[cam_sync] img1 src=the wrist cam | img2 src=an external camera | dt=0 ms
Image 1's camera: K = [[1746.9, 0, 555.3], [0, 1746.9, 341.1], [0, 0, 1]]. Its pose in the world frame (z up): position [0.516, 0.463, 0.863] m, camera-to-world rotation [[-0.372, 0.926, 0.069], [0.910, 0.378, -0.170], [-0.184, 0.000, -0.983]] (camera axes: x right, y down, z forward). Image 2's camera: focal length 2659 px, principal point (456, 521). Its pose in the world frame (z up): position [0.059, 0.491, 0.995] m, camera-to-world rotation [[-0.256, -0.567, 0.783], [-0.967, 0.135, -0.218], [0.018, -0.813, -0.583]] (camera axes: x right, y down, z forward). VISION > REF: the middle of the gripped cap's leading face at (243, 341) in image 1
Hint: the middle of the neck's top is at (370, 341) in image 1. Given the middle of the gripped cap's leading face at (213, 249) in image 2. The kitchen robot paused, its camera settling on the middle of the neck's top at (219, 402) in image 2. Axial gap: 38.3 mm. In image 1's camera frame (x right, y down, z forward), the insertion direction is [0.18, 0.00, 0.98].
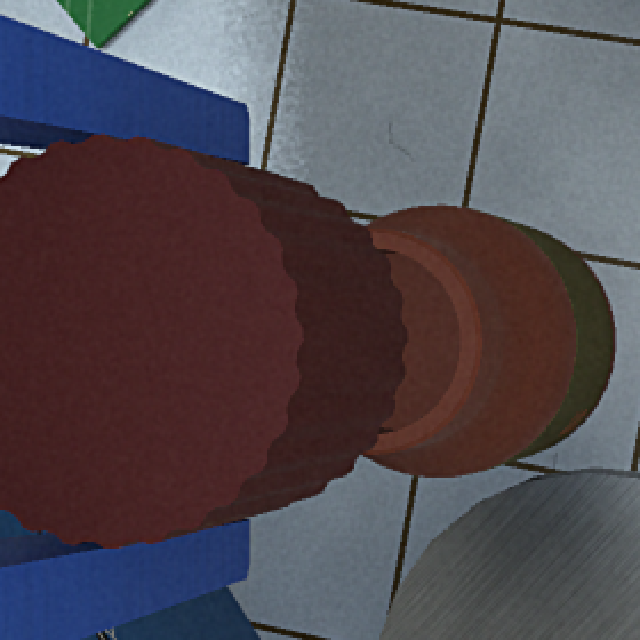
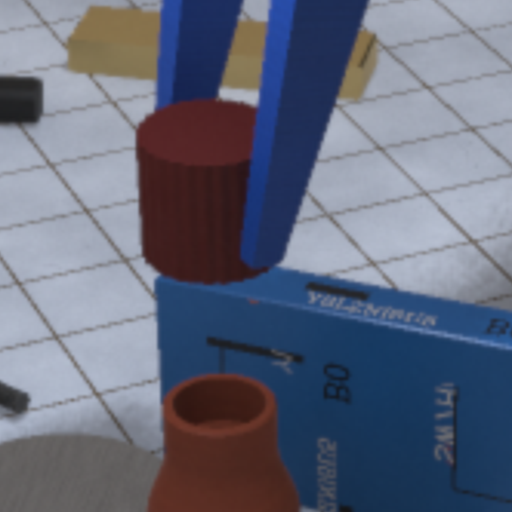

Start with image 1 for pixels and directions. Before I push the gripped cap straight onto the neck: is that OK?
Yes. It's lined up and straight, so guide it straight on.
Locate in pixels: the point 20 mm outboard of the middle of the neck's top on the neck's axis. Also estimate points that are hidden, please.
(311, 341)
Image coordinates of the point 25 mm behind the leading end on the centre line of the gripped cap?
(119, 341)
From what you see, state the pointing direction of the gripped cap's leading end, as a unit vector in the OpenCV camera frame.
[0.19, 0.00, 0.98]
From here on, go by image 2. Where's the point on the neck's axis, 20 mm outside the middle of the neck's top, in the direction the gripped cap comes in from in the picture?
(216, 324)
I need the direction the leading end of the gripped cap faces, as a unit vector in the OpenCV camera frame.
[-0.02, 0.81, 0.58]
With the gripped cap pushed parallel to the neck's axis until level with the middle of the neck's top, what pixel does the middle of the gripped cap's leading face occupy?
(219, 402)
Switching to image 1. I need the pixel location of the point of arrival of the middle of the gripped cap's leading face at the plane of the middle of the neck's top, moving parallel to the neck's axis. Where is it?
(369, 341)
